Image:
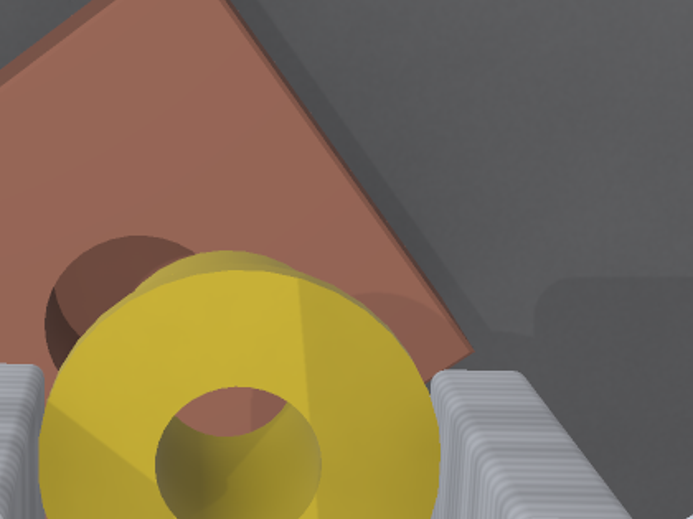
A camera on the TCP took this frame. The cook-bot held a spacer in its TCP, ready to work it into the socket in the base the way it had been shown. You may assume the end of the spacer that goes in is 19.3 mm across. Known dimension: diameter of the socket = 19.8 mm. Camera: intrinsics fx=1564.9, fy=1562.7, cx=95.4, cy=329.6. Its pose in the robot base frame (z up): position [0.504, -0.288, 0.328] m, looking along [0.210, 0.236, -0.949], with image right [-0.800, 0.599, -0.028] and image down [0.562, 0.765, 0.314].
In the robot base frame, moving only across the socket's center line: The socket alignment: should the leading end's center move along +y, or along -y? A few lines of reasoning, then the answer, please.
Move right ≈ -7.5 mm, along [-0.84, 0.54, 0.00]
Move farther from the camera ≈ 9.4 mm, along [0.54, 0.84, 0.00]
y: -7.5 × 0.54 + 9.4 × 0.84 = 3.8 mm
Answer: +y

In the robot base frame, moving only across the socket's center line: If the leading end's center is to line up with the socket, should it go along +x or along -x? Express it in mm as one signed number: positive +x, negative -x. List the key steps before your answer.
Move right ≈ -7.5 mm, along [-0.84, 0.54, 0.00]
Move farther from the camera ≈ 9.4 mm, along [0.54, 0.84, 0.00]
x: -7.5 × -0.84 + 9.4 × 0.54 = 11.4 mm
Answer: 11.4

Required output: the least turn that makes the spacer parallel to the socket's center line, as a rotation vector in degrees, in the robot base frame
[-3, 1, 0]

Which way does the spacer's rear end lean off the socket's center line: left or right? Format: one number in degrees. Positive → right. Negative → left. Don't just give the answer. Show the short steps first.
Leading end at (226, 371)
20 mm back along its center line: (237, 458)
If it were straight, that would be at (241, 474)
The difference has a component of 3.8 px left
At about 15.29 px/mm, that's 3.8 / 15.29 = 0.2 mm
Its rear end leans asin(0.2 / 20) = 1° that way, so its leading end points right
Answer: -1

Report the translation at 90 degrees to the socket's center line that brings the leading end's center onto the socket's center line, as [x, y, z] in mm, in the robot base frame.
[11.4, 3.9, 0.0]

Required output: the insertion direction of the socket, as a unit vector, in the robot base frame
[0.00, 0.00, -1.00]

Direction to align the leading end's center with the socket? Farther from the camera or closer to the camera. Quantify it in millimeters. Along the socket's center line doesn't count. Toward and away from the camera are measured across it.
9.4 mm farther

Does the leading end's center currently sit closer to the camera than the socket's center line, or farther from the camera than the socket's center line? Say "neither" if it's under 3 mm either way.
Closer

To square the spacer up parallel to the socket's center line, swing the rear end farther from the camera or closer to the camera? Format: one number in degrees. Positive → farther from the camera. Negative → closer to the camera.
3

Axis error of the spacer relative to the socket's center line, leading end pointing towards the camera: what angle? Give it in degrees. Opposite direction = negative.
-3

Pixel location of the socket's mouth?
(138, 326)

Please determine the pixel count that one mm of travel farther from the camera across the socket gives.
9.0

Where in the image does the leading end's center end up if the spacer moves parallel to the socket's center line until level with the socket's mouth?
(205, 235)
